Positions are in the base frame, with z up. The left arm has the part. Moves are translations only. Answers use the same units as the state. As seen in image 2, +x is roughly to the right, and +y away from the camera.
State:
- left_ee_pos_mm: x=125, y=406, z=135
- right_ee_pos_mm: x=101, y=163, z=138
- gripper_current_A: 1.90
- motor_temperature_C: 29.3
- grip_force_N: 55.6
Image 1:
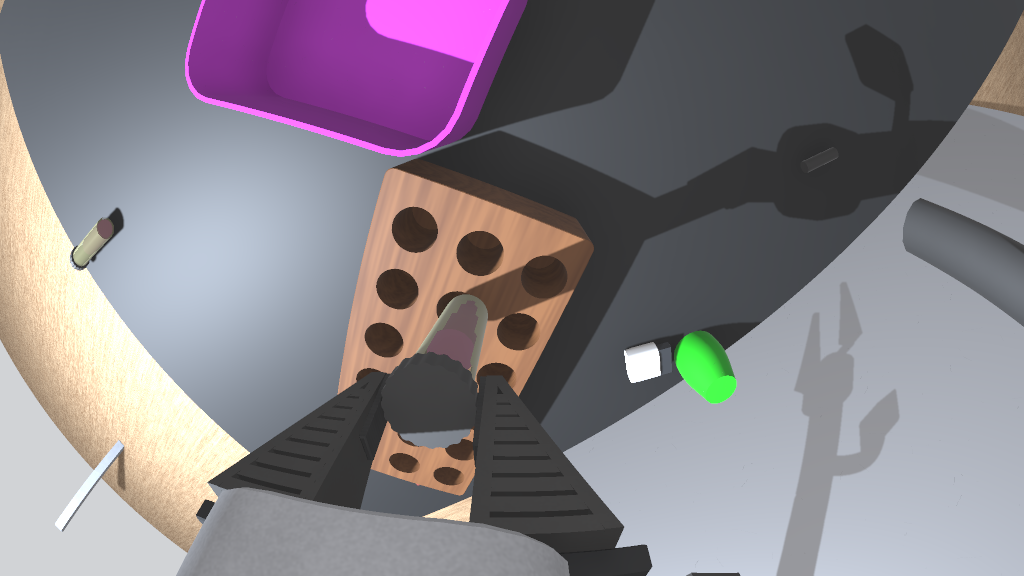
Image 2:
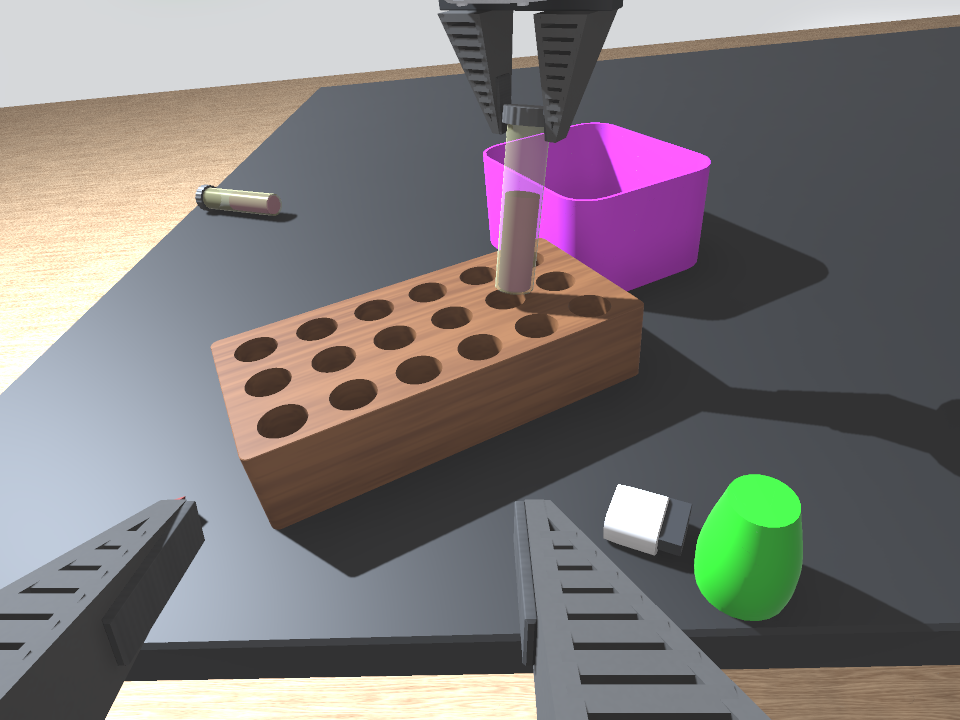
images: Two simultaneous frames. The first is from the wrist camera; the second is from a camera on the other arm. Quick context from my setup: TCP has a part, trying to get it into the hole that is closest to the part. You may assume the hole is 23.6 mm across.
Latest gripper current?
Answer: 1.90 A
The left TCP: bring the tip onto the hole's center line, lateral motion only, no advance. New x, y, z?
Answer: x=119, y=408, z=135
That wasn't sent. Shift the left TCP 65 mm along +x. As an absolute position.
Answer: x=190, y=406, z=135
